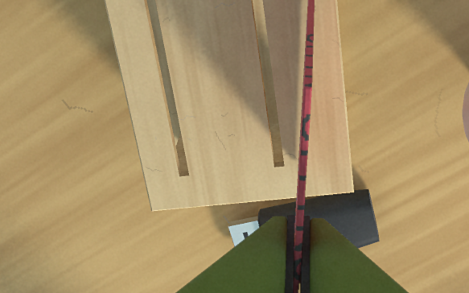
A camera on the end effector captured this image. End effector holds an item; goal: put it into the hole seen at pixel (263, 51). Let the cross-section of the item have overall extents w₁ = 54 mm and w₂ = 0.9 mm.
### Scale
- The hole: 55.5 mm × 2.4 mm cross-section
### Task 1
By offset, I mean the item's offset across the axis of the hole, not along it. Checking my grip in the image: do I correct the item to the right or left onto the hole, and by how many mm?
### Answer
Left, 9 mm

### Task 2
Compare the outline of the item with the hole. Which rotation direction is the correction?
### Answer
Counterclockwise

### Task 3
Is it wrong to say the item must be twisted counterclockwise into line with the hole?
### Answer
No

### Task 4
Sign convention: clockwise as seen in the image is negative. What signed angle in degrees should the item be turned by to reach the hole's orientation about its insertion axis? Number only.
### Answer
9
